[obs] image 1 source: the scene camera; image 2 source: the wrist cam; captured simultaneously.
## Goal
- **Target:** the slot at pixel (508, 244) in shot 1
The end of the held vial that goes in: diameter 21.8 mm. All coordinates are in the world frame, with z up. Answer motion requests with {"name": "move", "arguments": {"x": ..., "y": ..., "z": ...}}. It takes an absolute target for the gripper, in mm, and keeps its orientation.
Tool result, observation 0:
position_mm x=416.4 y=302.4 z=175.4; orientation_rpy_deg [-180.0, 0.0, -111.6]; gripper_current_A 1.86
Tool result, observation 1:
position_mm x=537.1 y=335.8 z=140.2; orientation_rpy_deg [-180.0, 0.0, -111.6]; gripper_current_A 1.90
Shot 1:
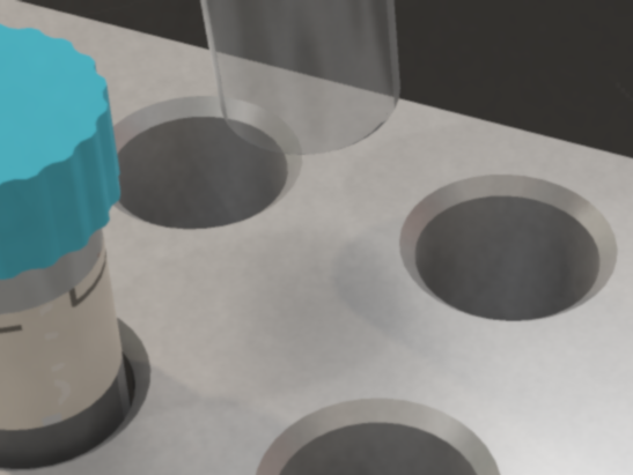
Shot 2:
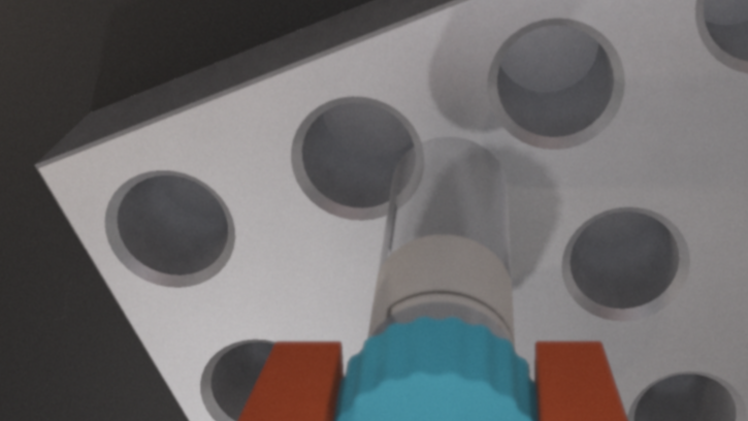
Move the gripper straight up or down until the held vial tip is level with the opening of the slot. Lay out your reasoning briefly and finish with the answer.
Now at x=537.1 y=335.8 z=140.2
Move by x=0.0 y=0.0 z=-19.3
x: 537.1 + 0.0 = 537.1
y: 335.8 + 0.0 = 335.8
z: 140.2 - 19.3 = 120.9
=> {"name": "move", "arguments": {"x": 537.1, "y": 335.8, "z": 120.9}}
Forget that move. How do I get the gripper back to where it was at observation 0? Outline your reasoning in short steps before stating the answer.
Now at x=537.1 y=335.8 z=140.2
Move by x=-120.7 y=-33.4 z=35.2
x: 537.1 - 120.7 = 416.4
y: 335.8 - 33.4 = 302.4
z: 140.2 + 35.2 = 175.4
=> {"name": "move", "arguments": {"x": 416.4, "y": 302.4, "z": 175.4}}
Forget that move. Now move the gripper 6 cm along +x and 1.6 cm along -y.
{"name": "move", "arguments": {"x": 597.1, "y": 319.8, "z": 140.2}}
